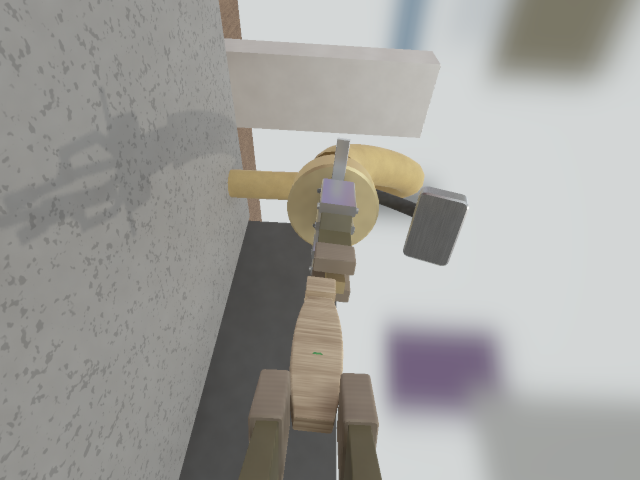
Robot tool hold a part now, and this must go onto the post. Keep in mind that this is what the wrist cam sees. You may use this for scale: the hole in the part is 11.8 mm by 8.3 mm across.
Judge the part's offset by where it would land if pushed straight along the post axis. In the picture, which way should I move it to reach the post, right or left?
right
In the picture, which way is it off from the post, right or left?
left
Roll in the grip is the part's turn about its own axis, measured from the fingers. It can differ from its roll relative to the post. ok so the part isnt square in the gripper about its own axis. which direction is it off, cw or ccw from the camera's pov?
cw
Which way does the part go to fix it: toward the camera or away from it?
Away from the camera, 1.1 mm.
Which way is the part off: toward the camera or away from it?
Toward the camera, 1.1 mm.
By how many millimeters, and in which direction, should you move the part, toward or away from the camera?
1.1 mm away from the camera
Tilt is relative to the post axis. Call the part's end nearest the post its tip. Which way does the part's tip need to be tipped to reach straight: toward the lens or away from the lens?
Away from the lens, by 4°.
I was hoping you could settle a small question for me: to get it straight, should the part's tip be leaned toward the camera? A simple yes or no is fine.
No
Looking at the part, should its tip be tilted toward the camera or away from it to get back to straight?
away
